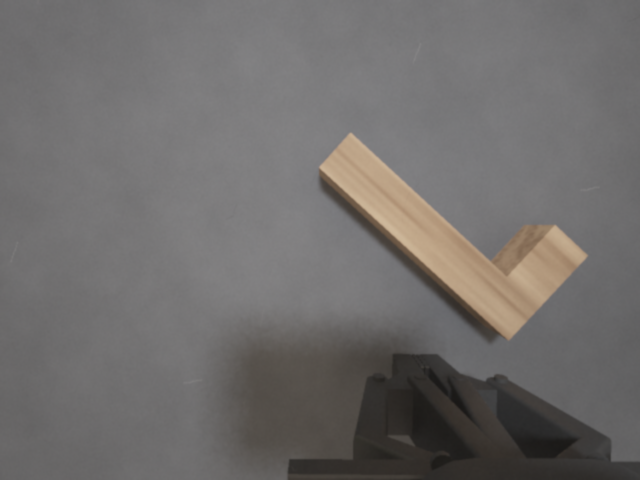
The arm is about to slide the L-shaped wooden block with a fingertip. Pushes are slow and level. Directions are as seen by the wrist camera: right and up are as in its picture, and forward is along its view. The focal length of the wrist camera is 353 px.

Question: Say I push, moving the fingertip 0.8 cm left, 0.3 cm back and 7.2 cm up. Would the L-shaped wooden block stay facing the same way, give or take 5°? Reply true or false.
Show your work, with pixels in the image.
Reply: The push goes from (415, 372) to (399, 211).
In the image, it goes mostly up.
The center of mass is at (446, 242).
The push's line passes left of the center of mass.
Pushing up, left of the center of mass, turns it clockwise.
Answer: false

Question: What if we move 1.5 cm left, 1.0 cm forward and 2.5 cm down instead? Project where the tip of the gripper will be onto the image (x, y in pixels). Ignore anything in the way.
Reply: (377, 416)
